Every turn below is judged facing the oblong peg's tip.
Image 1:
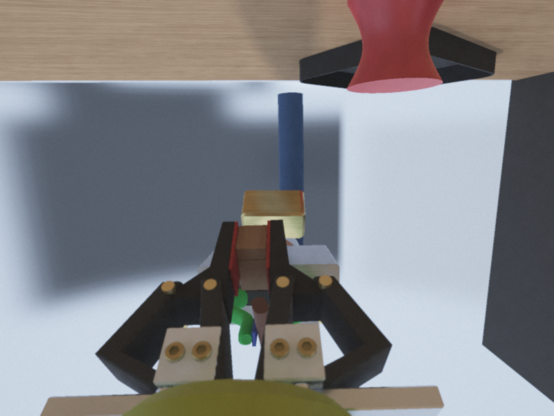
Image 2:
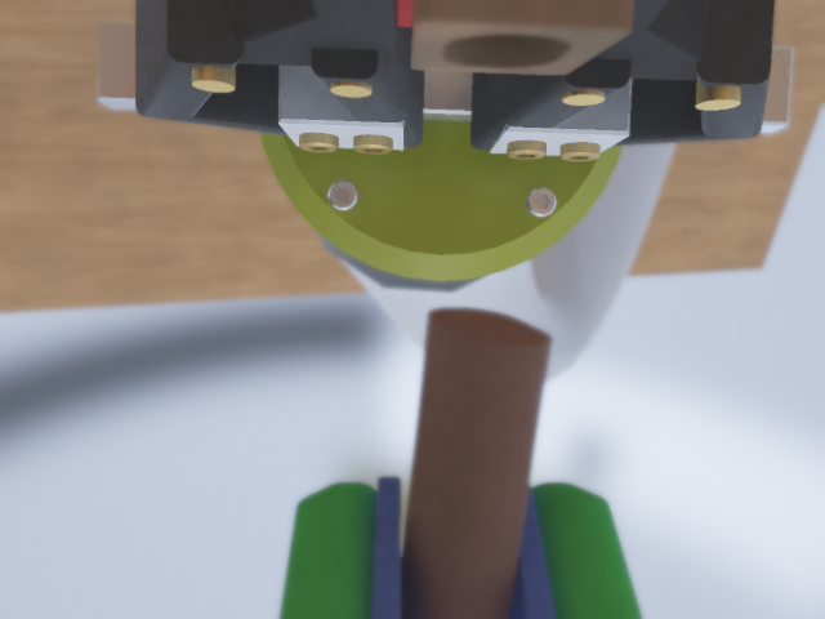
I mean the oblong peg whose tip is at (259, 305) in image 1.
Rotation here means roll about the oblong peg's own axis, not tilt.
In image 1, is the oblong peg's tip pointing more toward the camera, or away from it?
toward

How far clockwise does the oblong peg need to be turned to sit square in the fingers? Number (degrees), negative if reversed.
+22.3
